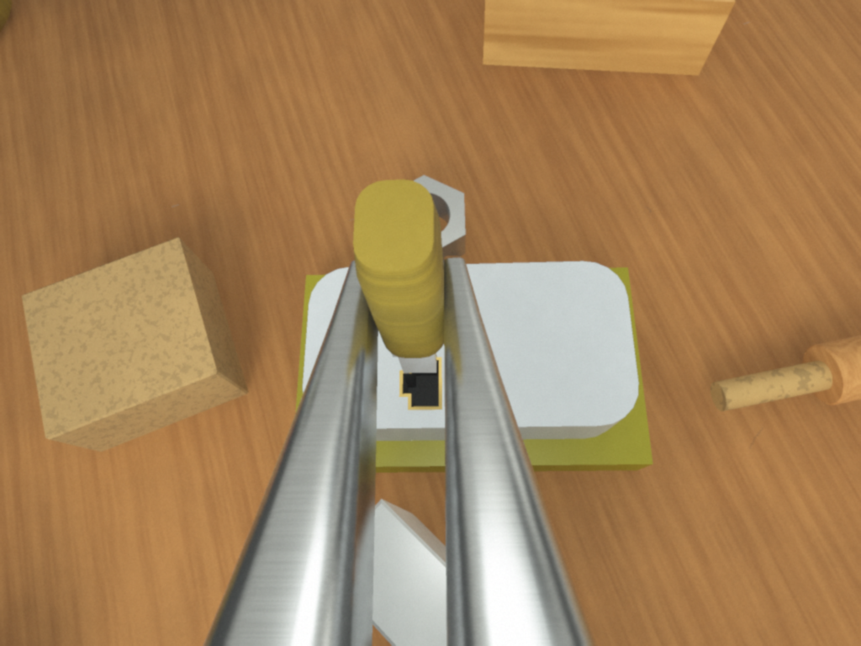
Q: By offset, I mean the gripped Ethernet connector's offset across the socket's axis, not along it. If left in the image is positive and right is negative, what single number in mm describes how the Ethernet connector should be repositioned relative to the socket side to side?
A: +0.9 mm
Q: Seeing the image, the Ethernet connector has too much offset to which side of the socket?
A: The right
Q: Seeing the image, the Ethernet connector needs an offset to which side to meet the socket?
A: The left
